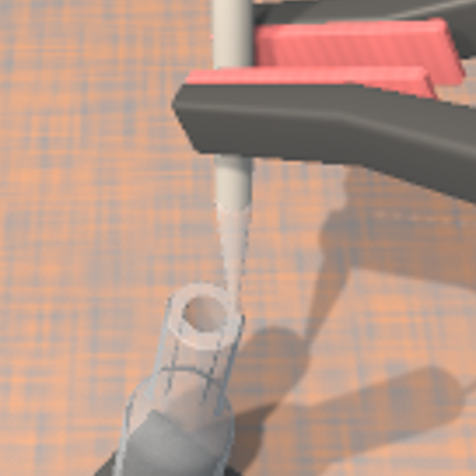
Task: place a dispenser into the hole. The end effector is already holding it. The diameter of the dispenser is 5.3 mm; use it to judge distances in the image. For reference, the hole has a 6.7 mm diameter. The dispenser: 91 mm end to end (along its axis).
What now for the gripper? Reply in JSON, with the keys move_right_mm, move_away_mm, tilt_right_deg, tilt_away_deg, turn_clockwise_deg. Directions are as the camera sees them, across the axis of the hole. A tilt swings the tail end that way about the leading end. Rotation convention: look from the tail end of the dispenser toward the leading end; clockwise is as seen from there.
{"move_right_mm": -4.1, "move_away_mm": -1.3, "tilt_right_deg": 10, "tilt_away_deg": -6, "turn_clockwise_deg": 0}
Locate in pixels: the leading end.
[234, 310]
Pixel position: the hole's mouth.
[205, 314]
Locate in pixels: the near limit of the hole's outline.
[200, 332]
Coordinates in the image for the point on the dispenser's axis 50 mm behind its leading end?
[232, 62]
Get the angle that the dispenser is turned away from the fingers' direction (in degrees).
70°
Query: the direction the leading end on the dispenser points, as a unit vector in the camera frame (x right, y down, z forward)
[0.08, 0.77, 0.63]
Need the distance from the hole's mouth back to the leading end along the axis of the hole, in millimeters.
1.3 mm
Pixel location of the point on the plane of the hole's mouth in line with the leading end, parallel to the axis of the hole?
[233, 314]
